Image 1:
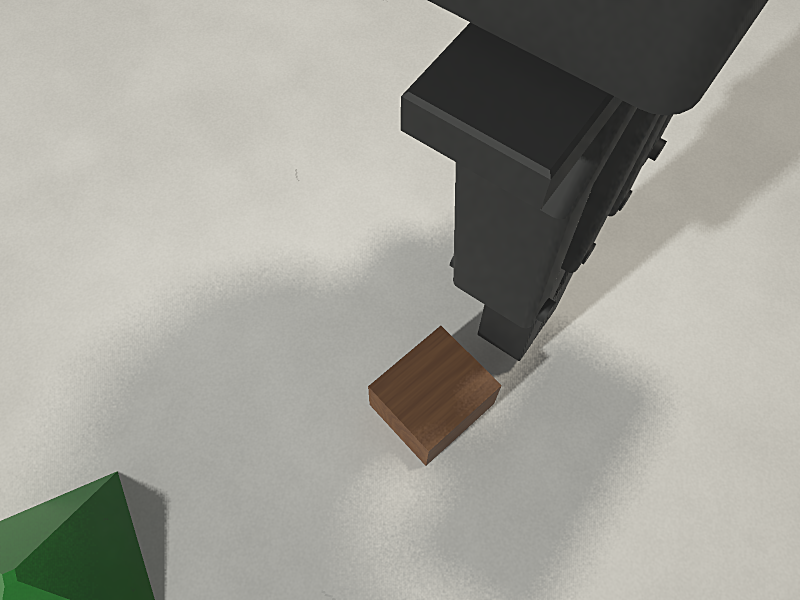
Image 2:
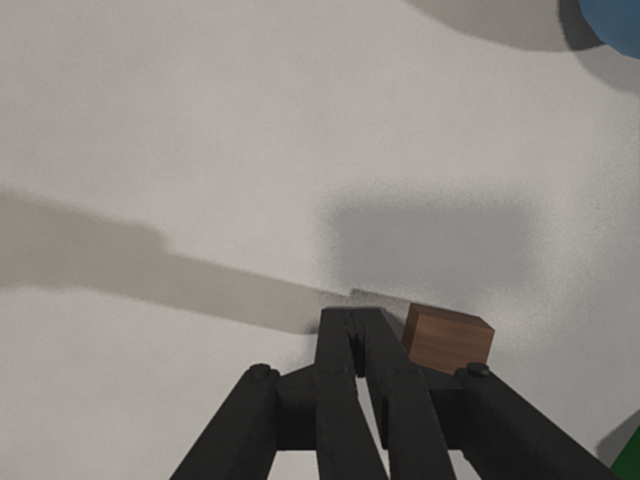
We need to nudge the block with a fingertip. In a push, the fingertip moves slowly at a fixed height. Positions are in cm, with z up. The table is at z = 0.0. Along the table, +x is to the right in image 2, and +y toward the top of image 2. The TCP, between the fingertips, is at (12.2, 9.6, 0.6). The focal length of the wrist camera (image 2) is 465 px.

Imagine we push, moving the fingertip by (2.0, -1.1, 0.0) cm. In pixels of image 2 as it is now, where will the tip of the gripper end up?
(409, 359)

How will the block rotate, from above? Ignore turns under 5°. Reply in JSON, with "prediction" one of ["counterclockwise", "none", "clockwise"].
{"prediction": "counterclockwise"}

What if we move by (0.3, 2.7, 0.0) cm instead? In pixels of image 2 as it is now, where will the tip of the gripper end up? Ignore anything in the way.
(359, 246)

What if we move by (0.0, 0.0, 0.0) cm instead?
(350, 328)
